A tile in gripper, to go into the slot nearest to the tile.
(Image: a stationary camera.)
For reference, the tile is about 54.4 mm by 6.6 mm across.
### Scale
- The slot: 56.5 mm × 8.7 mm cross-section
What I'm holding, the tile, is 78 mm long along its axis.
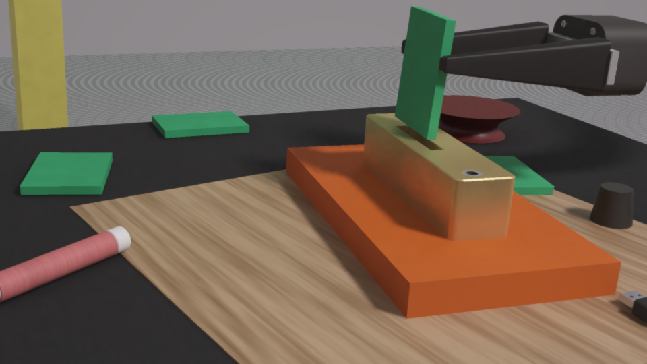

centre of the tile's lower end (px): (414, 127)
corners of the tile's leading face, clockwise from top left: (394, 116), (403, 116), (436, 139), (426, 139)
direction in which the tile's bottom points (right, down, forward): [-0.12, 0.94, 0.33]
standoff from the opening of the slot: 2.8 mm
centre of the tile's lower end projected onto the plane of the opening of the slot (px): (414, 131)

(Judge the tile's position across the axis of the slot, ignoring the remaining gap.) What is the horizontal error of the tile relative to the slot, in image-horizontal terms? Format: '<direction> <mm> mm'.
left 3.8 mm

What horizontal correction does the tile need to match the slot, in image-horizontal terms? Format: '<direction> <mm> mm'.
right 3.8 mm

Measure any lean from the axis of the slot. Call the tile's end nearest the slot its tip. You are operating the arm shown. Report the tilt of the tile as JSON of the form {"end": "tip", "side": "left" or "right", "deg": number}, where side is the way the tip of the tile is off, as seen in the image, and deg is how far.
{"end": "tip", "side": "left", "deg": 4}

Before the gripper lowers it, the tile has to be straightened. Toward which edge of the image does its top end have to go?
Left

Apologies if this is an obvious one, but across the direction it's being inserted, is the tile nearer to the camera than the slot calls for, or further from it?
further

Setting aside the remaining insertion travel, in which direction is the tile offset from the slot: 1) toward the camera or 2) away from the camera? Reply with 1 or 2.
2
